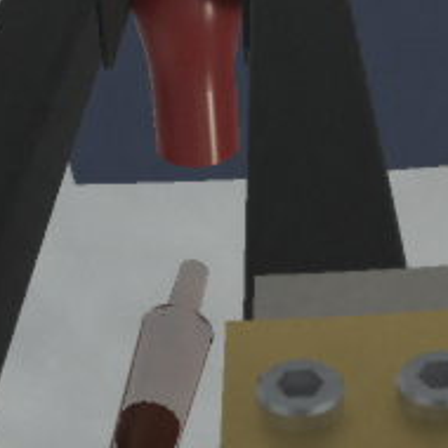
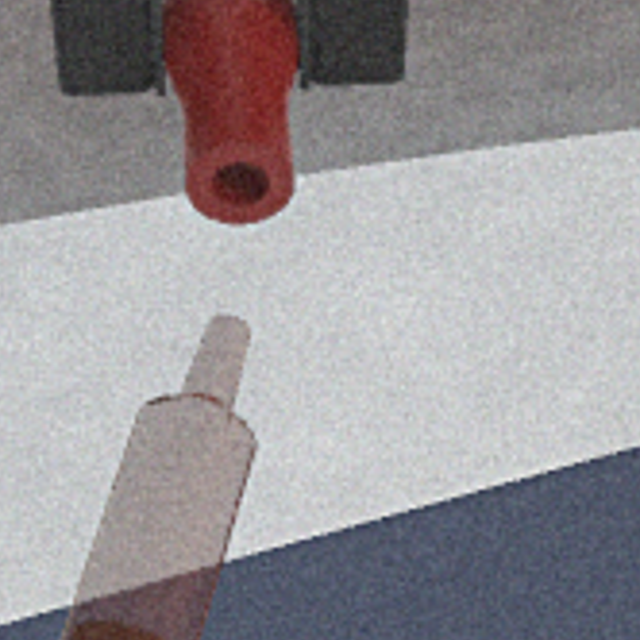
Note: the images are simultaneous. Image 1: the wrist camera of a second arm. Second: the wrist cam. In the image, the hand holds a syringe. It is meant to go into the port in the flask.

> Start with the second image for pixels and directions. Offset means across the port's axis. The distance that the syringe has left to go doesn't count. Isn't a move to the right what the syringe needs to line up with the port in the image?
Yes

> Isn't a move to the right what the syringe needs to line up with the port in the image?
Yes

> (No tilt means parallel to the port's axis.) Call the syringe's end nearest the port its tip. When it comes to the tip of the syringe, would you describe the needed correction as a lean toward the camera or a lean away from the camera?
Away

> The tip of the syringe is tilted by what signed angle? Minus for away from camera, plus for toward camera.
+4°

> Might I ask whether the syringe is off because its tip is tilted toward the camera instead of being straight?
Yes

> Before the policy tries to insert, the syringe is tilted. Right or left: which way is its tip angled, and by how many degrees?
Right, 16 degrees

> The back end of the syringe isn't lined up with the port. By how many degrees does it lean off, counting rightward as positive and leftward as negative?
-16°
